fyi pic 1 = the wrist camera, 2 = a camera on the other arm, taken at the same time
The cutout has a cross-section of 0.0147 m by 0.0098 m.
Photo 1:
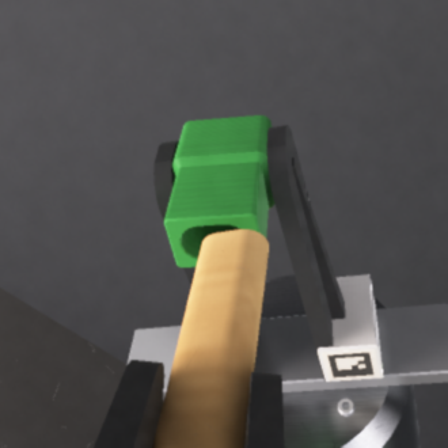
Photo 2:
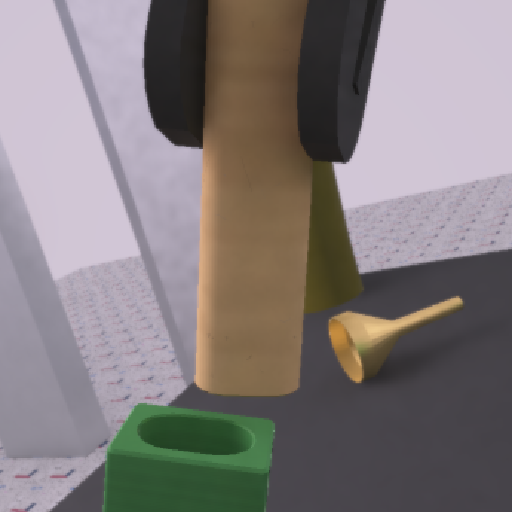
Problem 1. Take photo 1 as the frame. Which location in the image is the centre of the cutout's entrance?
[215, 243]
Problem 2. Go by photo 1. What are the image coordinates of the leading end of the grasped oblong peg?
[235, 245]
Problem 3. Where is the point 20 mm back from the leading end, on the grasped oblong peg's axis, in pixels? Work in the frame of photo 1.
[219, 331]
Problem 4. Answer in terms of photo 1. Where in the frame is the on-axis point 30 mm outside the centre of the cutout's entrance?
[193, 370]
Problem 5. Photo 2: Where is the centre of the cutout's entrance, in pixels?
[196, 433]
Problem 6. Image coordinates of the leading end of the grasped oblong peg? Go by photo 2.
[247, 384]
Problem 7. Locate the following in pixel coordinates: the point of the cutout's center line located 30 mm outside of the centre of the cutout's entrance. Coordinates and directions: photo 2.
[215, 197]
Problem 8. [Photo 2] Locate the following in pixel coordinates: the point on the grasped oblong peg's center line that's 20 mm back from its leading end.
[254, 234]
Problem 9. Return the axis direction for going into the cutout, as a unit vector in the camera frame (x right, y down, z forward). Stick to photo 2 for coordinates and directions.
[-0.09, 0.98, 0.19]
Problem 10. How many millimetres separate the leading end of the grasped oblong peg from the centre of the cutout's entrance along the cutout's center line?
5.5 mm
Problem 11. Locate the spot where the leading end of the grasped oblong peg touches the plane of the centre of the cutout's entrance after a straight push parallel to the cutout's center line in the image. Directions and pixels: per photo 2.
[243, 423]
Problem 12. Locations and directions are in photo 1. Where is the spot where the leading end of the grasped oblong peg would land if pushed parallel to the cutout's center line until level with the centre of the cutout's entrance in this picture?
[237, 226]
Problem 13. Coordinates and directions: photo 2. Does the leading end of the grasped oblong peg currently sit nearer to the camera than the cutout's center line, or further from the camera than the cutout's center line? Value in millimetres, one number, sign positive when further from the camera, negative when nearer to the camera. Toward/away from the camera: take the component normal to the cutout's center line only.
3.9
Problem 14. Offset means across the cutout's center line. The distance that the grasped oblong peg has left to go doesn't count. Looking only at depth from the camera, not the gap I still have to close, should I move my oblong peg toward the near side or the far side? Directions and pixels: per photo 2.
Toward the near side.
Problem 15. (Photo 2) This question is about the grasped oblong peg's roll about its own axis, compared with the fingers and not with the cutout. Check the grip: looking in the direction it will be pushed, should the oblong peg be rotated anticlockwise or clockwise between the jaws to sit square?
It should be rotated clockwise between the jaws.
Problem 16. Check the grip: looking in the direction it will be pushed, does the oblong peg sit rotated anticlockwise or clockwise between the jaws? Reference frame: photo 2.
It sits rotated anticlockwise between the jaws.
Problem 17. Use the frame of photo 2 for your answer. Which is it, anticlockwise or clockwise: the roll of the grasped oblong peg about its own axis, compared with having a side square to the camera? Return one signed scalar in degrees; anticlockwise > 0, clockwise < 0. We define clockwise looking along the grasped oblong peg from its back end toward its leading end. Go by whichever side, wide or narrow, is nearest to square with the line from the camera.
5
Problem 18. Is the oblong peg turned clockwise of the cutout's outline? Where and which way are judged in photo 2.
No.
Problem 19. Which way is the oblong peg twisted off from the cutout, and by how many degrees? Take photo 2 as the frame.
Counterclockwise, 10°
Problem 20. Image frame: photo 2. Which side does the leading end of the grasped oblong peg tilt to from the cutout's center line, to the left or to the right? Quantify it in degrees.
3 degrees right
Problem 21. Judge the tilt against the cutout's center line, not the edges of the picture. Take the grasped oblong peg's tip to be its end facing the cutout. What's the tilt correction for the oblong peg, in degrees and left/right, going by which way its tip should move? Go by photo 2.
3° left
